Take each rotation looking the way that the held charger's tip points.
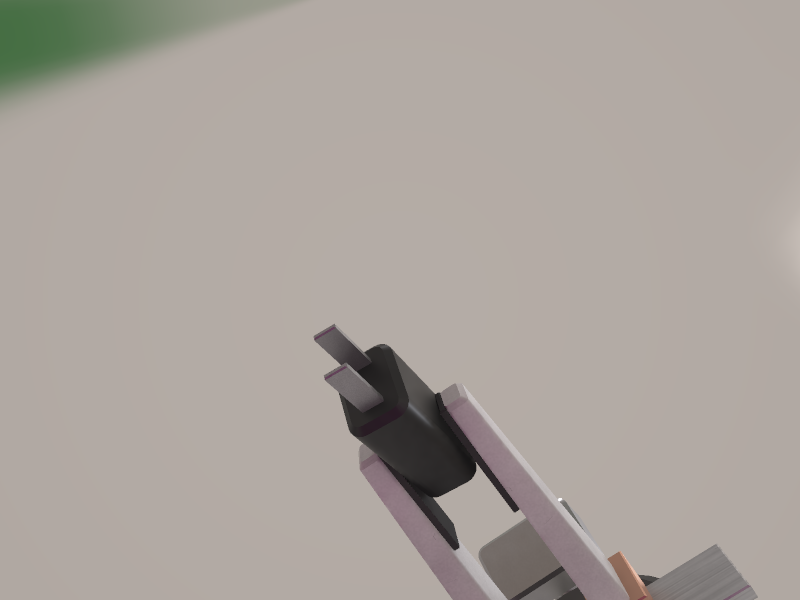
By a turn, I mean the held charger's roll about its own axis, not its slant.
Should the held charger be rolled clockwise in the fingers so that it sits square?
Yes
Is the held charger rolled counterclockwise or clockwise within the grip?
Counterclockwise
